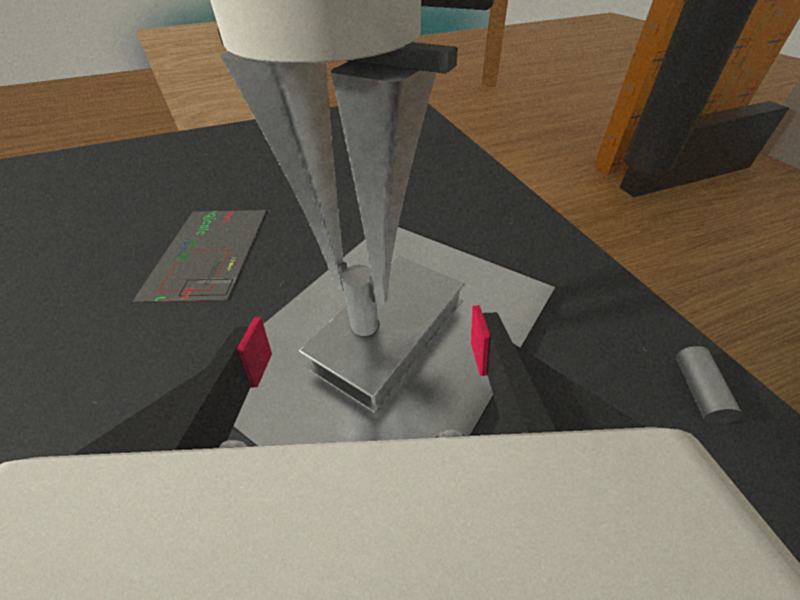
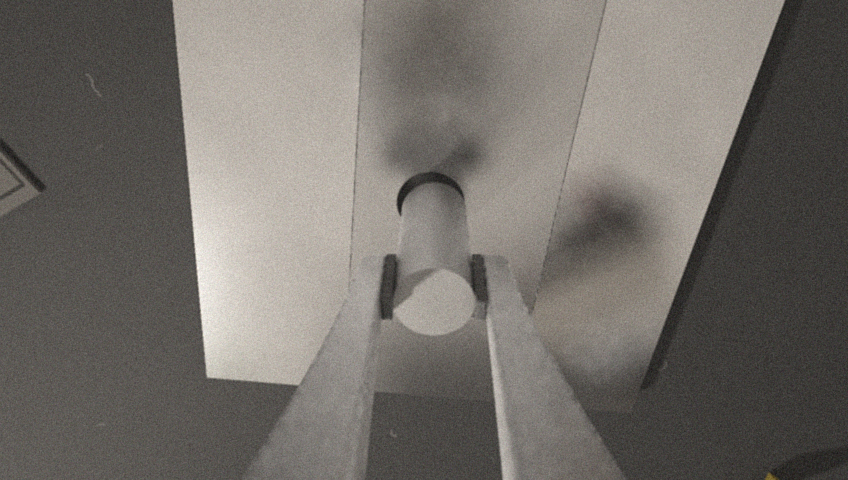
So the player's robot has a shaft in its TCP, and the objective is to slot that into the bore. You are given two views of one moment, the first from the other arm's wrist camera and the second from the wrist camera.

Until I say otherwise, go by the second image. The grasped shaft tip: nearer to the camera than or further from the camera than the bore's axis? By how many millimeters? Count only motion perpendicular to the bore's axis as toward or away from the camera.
further, 1.6 mm
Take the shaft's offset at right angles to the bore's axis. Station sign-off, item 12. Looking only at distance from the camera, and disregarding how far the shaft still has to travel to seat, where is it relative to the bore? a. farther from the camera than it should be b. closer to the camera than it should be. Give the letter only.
a
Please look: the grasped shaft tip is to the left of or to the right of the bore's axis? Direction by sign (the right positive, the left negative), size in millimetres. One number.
1.0
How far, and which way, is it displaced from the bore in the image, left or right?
1.0 mm right
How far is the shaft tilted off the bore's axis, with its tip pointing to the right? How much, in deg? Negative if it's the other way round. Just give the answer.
0
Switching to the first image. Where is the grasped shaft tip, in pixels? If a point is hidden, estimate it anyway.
[364, 325]
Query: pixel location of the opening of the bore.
[365, 325]
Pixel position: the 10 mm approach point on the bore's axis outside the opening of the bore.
[363, 314]
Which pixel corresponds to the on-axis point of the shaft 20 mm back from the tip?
[361, 304]
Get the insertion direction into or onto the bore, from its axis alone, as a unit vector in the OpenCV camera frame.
[0.03, 0.69, 0.72]
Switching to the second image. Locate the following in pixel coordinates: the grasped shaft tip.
[434, 211]
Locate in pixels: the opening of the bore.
[430, 203]
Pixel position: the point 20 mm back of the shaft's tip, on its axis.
[434, 247]
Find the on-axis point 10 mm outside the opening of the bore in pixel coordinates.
[430, 219]
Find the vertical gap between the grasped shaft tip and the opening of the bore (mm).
2.1 mm
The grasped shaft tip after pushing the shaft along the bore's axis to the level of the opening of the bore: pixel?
[434, 208]
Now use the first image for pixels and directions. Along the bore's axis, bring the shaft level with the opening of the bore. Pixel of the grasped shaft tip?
[365, 327]
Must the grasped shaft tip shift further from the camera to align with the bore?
yes
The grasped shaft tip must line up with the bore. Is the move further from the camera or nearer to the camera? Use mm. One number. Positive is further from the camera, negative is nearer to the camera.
1.9
